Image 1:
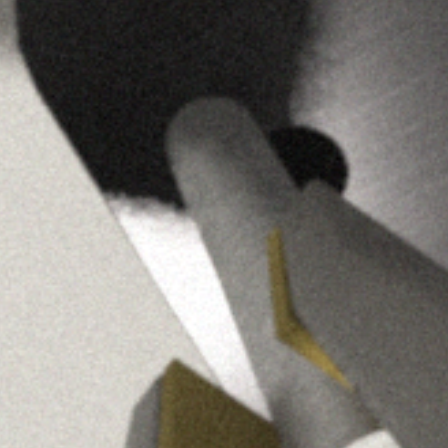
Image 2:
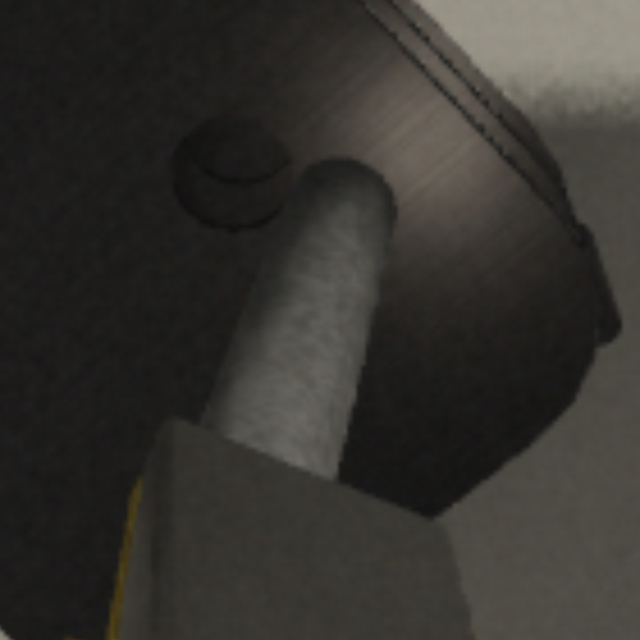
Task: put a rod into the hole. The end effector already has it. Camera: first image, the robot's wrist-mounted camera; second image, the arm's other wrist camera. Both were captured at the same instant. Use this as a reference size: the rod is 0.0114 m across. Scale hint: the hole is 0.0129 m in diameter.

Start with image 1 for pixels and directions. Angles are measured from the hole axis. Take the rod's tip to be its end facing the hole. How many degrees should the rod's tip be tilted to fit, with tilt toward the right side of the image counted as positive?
7°
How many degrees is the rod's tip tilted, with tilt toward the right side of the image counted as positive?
-7°
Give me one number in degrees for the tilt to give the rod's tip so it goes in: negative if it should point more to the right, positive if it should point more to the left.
-7°
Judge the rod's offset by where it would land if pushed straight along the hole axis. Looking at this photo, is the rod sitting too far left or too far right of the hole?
It's sitting too far left.
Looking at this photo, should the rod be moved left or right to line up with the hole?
It should be moved right.
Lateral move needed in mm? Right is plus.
9.7 mm
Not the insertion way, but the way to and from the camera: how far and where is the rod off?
6.8 mm too close to the camera
